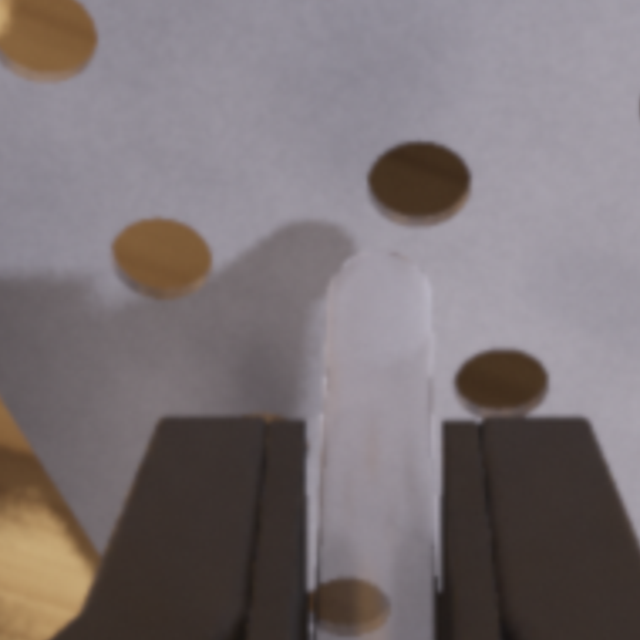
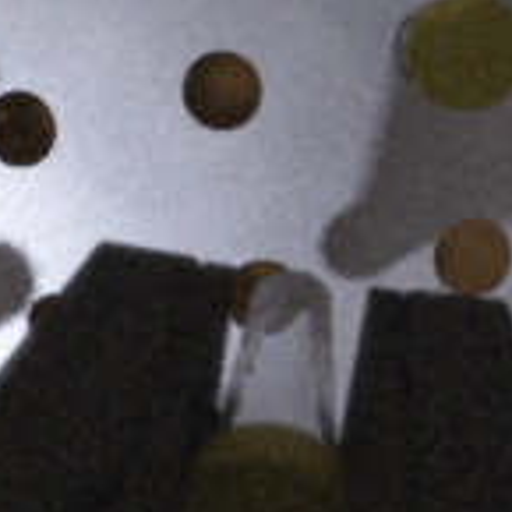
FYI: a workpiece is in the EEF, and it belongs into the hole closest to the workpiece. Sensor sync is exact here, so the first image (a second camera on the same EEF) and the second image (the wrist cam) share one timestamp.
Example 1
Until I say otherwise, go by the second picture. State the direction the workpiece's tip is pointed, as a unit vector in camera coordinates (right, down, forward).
[0.07, 0.03, 1.00]
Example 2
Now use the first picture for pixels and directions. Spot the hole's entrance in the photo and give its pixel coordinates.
(419, 185)
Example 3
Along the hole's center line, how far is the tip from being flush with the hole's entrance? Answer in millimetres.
11 mm
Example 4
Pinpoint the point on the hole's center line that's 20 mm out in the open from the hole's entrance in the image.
(423, 339)
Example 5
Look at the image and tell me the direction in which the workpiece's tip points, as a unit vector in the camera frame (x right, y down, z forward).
[0.01, -0.65, 0.76]
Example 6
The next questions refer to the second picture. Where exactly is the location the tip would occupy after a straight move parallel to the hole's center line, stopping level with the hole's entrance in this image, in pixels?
(296, 281)
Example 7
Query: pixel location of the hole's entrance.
(263, 297)
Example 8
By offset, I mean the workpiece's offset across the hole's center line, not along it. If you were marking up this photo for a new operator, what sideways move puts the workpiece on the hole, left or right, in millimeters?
Left, 4 mm
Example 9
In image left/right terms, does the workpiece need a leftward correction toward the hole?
Yes
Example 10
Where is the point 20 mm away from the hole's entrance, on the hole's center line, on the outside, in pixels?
(248, 352)
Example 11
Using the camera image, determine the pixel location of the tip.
(292, 306)
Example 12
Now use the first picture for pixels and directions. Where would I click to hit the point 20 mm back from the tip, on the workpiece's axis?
(377, 461)
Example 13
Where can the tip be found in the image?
(379, 287)
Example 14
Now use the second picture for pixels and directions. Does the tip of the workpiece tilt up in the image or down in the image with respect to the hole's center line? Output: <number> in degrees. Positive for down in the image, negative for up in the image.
0
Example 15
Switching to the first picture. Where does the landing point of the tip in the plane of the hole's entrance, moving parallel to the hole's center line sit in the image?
(379, 208)
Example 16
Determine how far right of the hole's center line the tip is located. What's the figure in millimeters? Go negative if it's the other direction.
-3
